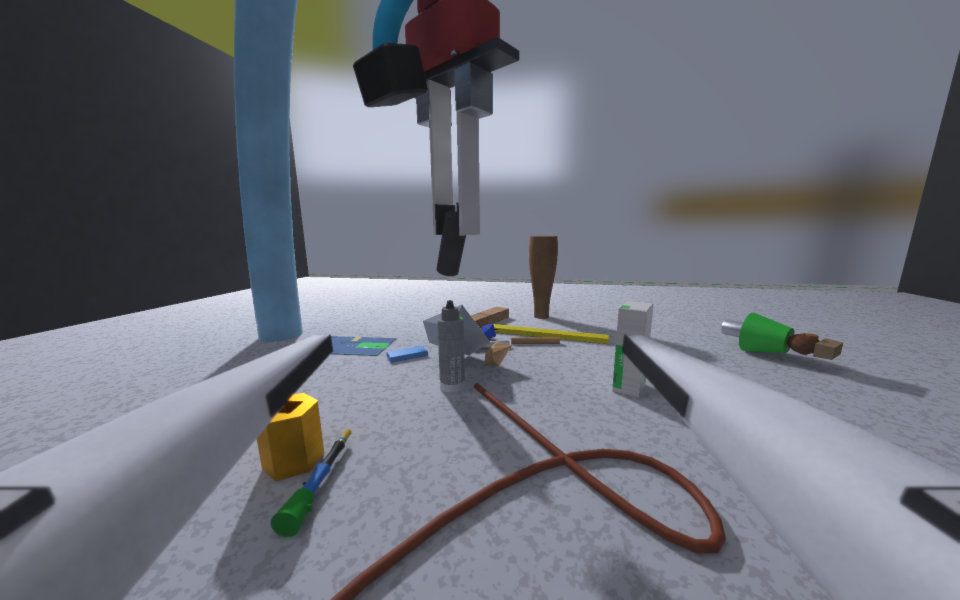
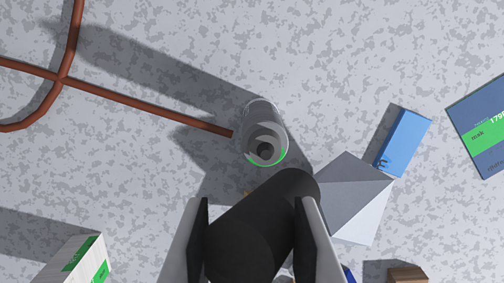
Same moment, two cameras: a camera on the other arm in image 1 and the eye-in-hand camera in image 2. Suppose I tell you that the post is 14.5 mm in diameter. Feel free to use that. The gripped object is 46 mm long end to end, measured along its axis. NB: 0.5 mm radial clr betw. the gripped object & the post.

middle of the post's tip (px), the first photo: (449, 300)
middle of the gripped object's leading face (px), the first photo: (447, 271)
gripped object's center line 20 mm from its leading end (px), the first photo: (451, 248)
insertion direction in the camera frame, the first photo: [0.01, 0.98, 0.21]
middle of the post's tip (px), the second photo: (266, 155)
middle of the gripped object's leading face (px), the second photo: (293, 193)
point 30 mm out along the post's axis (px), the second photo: (270, 186)
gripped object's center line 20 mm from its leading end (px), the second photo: (274, 215)
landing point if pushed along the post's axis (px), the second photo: (287, 169)
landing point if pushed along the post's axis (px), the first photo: (448, 298)
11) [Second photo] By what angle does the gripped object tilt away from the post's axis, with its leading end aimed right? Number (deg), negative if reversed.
21
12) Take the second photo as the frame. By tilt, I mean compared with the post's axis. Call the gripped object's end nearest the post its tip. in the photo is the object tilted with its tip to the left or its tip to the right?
right
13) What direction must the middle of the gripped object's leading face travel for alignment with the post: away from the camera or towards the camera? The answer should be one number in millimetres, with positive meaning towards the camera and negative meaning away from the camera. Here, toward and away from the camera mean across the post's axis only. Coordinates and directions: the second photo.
7.7
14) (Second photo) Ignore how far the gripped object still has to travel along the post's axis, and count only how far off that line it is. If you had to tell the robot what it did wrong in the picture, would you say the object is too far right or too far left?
I'd say it's too far right.
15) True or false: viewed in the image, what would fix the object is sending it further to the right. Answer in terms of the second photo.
False
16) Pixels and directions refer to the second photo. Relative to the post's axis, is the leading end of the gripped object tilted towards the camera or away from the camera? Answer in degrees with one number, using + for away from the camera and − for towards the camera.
11
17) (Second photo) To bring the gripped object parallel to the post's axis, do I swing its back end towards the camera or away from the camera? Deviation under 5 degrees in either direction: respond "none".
away
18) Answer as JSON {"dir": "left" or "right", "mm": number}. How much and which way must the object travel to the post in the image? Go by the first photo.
{"dir": "right", "mm": 1.2}
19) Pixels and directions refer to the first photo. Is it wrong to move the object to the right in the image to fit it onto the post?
No
